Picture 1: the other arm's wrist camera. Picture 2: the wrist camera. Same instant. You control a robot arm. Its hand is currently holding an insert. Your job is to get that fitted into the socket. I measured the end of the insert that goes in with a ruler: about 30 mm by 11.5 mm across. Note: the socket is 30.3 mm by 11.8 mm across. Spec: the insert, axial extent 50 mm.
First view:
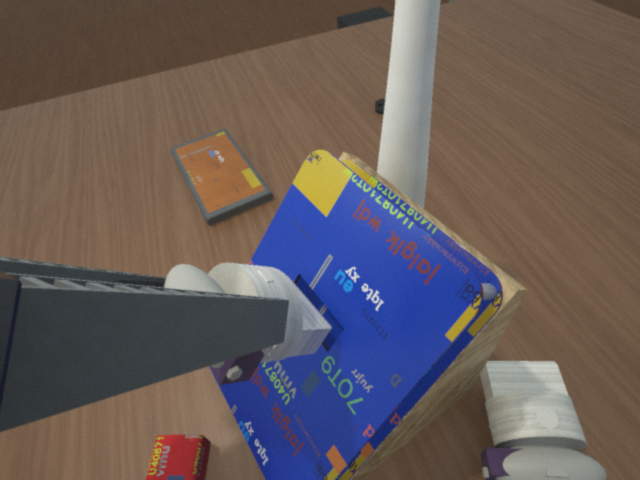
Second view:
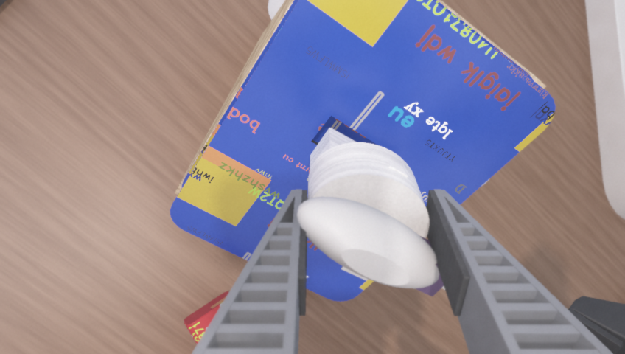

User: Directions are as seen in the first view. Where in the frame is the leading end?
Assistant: [301, 311]
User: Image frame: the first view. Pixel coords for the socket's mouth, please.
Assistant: [312, 311]
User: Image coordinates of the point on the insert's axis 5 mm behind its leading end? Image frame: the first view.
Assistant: [292, 312]
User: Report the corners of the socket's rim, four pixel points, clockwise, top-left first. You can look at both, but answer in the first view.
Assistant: [299, 273], [344, 328], [327, 352], [285, 295]
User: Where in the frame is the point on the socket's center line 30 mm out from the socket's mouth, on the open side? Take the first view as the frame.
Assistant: [249, 315]
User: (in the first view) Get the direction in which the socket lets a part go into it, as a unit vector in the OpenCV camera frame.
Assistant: [0.67, 0.09, 0.73]
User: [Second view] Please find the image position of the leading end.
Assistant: [358, 160]
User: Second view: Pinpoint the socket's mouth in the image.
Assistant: [357, 151]
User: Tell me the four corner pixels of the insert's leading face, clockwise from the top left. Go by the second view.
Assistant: [330, 127], [402, 167], [383, 190], [312, 153]
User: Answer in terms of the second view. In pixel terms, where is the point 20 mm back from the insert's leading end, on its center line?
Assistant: [363, 194]
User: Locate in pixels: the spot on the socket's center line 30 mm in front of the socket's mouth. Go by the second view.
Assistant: [363, 205]
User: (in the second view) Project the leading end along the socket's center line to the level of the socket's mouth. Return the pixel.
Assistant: [357, 151]
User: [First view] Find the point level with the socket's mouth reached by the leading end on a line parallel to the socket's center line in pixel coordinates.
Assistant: [312, 311]
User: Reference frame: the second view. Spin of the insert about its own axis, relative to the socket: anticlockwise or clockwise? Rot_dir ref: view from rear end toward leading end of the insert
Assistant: Anticlockwise
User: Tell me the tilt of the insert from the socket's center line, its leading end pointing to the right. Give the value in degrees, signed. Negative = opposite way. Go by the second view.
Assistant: -2
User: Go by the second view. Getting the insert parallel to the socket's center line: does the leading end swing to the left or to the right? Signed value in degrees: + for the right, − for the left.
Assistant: +2
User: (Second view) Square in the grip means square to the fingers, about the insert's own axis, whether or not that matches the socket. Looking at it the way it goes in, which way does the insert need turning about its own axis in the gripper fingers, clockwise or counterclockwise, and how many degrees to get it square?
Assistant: 31° counterclockwise
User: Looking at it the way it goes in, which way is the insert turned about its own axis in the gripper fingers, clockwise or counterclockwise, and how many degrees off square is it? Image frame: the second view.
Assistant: 31° clockwise
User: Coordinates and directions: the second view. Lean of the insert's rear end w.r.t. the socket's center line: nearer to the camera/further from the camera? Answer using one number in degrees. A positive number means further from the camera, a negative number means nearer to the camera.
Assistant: -2
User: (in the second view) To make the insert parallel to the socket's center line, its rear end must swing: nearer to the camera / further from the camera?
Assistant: Further
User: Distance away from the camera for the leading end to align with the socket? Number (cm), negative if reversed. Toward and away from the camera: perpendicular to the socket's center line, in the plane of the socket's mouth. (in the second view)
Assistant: 0.00
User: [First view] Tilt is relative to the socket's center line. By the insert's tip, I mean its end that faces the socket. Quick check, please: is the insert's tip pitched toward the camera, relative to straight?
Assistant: No
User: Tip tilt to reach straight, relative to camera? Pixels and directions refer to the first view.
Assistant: 2° toward the camera.
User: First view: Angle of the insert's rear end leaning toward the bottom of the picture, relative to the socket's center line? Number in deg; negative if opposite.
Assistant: -2
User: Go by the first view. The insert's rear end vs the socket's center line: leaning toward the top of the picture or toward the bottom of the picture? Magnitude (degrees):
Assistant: 2° up
